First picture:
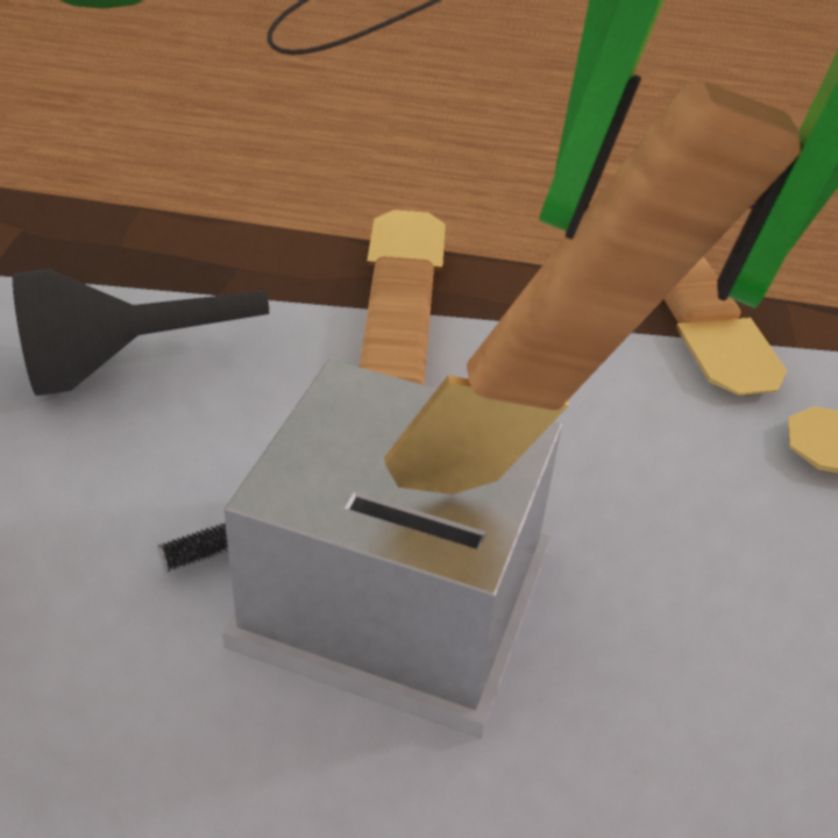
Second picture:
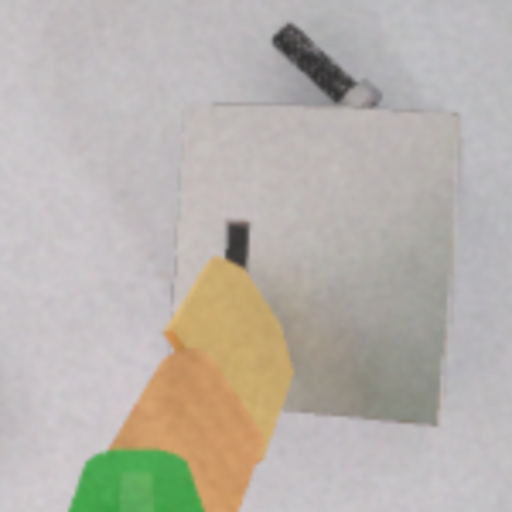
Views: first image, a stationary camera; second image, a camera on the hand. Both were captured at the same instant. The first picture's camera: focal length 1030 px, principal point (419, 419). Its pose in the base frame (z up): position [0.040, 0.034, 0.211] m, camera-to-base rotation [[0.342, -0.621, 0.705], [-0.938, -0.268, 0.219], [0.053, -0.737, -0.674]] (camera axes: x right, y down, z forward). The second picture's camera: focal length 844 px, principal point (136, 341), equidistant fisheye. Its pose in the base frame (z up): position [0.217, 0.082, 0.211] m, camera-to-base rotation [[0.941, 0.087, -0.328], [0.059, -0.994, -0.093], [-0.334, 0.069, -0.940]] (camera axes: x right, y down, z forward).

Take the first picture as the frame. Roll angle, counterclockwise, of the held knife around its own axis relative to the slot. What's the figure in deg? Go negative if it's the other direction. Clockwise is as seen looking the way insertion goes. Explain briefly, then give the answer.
Across its tip, its midline runs from (397, 485) to (451, 492)
Matched to the slot, that would run from (399, 472) to (450, 505)
So it's rolled about 32° counterclockwise
=> +32

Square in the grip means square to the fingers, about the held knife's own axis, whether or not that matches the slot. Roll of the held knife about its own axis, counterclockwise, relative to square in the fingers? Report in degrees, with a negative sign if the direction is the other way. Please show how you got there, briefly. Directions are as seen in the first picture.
Across its tip, its midline runs from (397, 485) to (451, 492)
Square in the fingers, that would run from (399, 472) to (450, 505)
So it's rolled about 32° counterclockwise
=> +32

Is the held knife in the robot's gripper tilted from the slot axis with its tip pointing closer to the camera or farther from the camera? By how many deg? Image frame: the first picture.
farther, 7 deg

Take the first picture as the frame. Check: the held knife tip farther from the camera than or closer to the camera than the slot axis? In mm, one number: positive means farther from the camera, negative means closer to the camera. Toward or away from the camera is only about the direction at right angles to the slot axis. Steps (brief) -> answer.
The first picture: tip at (425, 489), slot at (415, 520)
The second picture: tip at (260, 298), slot at (232, 296)
Let g be the gap along the axis, d the offset away from the first picture's camera, and s the offset to the right in the first picture
s ≈ 1.6 mm
In the first picture it looks 6.7 mm out along the axis: 0.67 g + 0.74 d = 6.7
In the second picture it looks -5.4 mm out along the axis: 0.23 g - 0.96 d - 0.14 s = -5.4
Solving: g = 3.2 mm, d = 6.2 mm
=> +6.2

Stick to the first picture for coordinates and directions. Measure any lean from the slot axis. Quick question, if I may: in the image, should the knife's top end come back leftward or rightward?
It should come back 24° leftward.

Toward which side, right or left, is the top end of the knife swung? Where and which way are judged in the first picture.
right
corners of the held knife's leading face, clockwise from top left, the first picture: (397, 483), (451, 490), (452, 494), (398, 487)
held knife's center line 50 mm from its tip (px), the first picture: (548, 345)
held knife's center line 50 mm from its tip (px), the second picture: (190, 450)
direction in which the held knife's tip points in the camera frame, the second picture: [0.32, -0.48, 0.82]
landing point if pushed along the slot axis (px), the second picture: (264, 297)
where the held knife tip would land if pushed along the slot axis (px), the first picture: (424, 499)

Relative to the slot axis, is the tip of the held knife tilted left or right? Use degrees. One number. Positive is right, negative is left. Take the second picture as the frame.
+1
